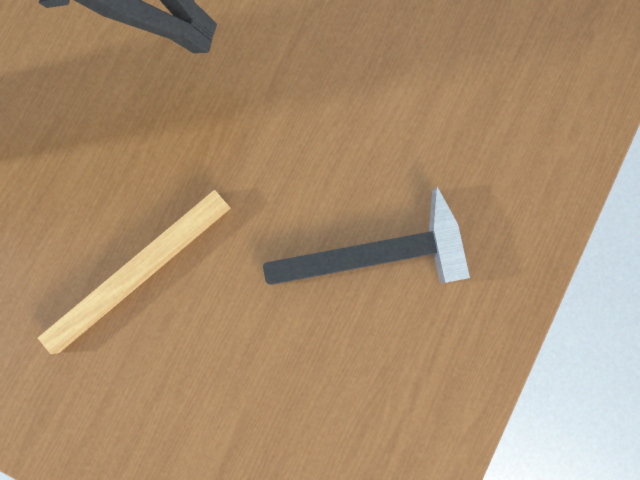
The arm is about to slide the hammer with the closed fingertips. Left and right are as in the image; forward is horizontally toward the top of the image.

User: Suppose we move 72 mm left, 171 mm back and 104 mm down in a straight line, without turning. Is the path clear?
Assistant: No
